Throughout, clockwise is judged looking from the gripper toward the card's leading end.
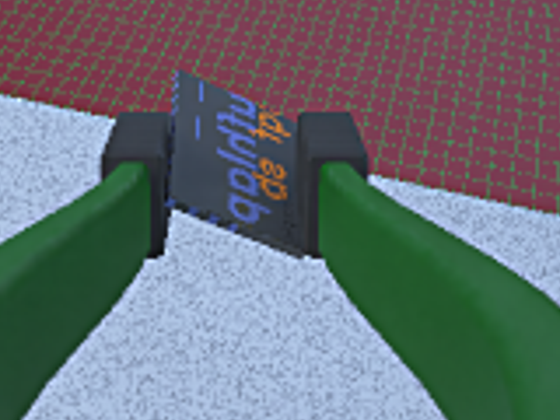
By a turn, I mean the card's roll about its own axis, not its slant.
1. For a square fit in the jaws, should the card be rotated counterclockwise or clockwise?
Counterclockwise

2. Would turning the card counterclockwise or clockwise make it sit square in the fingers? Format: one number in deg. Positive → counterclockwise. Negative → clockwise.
30
